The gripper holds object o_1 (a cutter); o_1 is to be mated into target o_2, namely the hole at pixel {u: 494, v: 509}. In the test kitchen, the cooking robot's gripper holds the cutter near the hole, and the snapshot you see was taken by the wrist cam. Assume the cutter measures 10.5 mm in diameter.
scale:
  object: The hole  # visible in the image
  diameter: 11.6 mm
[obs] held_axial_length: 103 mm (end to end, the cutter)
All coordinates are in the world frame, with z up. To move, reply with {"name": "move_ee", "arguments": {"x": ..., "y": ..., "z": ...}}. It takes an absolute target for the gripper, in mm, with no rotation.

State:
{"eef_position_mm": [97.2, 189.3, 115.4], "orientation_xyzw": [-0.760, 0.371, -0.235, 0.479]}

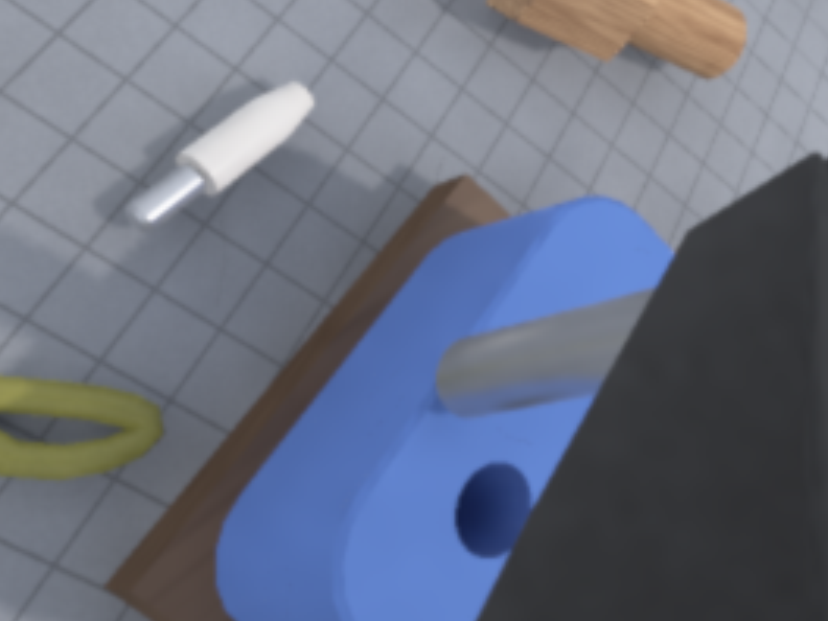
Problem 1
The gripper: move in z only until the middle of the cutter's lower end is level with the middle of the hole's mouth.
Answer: {"name": "move_ee", "arguments": {"x": 97.2, "y": 189.3, "z": 113.3}}

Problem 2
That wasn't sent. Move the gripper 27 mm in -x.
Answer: {"name": "move_ee", "arguments": {"x": 70.2, "y": 189.3, "z": 115.4}}
